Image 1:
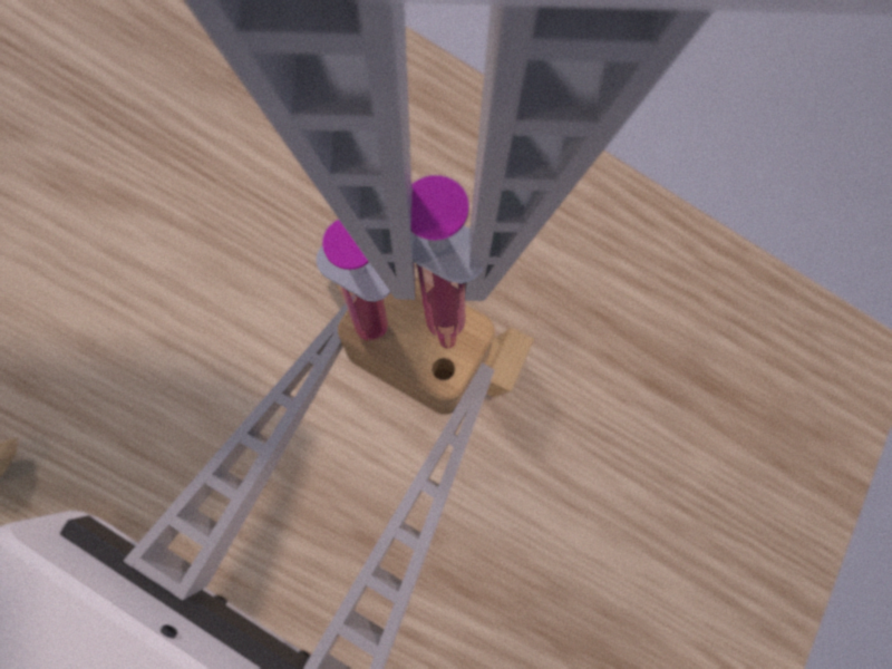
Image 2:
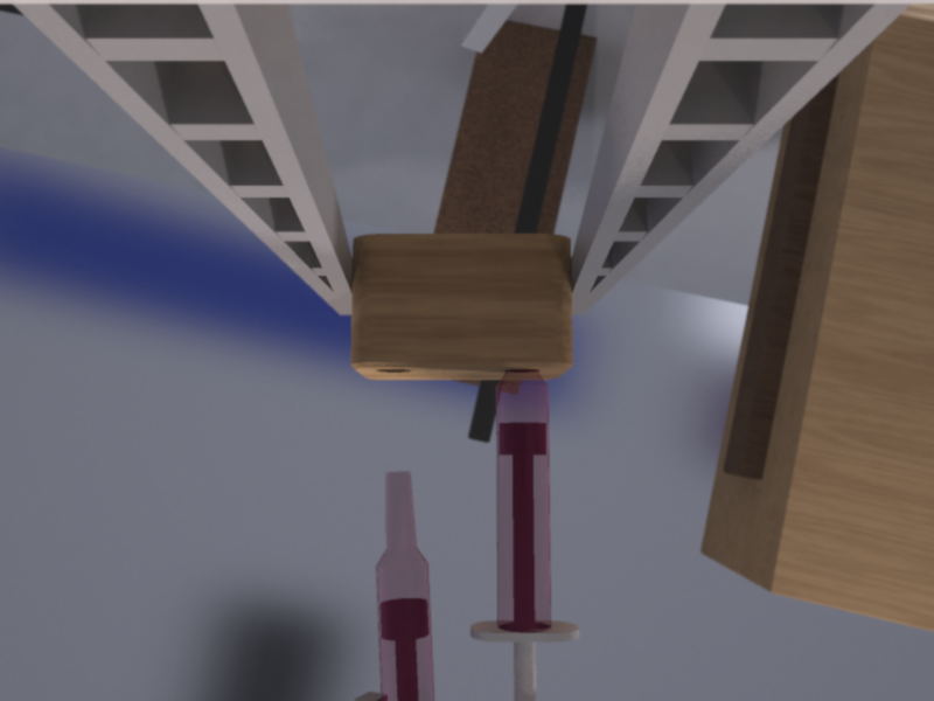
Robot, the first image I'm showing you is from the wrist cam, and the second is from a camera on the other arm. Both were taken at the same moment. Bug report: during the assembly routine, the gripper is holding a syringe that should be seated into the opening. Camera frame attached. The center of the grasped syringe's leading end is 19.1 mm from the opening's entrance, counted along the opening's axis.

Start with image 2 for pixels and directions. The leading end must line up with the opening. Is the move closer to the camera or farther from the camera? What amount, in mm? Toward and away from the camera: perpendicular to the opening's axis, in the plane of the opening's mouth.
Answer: Closer, 3.1 mm
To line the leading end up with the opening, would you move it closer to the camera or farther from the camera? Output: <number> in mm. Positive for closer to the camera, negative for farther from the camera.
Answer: 3.1
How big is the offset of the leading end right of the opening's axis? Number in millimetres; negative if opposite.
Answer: 1.1
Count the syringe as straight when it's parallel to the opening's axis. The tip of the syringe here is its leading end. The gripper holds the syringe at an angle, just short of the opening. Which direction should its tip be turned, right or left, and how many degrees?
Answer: Right, 3 degrees
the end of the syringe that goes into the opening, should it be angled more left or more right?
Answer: right
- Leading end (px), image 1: (447, 340)
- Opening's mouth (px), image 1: (443, 369)
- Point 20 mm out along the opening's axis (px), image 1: (444, 351)
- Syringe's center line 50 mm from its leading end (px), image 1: (440, 268)
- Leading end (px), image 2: (398, 471)
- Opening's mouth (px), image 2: (393, 370)
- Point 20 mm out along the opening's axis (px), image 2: (392, 476)
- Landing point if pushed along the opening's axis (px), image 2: (399, 372)
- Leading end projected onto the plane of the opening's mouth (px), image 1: (446, 358)
